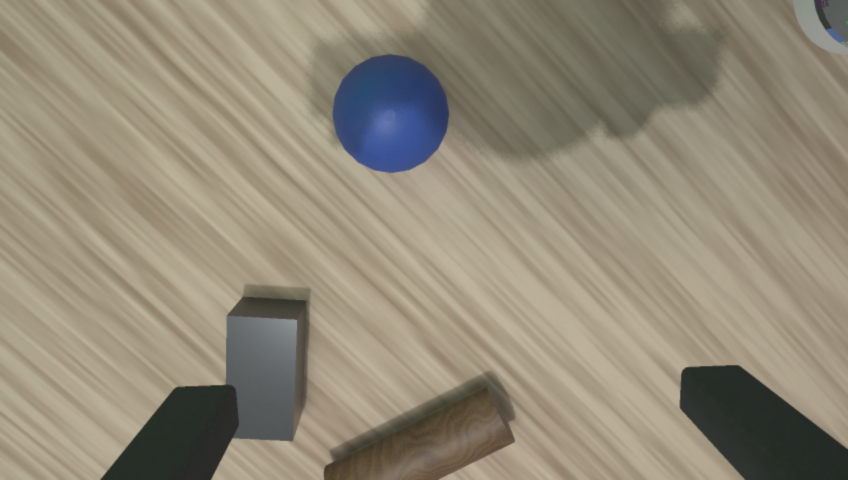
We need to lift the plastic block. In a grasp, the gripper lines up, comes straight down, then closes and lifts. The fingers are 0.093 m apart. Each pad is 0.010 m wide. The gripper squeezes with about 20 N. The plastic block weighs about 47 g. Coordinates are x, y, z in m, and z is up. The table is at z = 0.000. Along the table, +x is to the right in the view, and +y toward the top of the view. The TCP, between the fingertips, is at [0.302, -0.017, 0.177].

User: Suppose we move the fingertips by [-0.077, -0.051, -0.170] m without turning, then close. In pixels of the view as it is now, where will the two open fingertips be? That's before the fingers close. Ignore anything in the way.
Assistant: [168, 347] and [364, 340]

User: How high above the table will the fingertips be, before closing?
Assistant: 0.008 m

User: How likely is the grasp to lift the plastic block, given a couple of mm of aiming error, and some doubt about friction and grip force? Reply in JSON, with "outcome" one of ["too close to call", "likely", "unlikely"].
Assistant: {"outcome": "likely"}

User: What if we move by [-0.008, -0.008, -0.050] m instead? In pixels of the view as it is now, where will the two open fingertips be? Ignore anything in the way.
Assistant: [255, 353] and [578, 341]

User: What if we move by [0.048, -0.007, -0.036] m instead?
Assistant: [453, 368] and [796, 354]

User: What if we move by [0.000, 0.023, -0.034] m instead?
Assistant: [266, 259] and [631, 247]
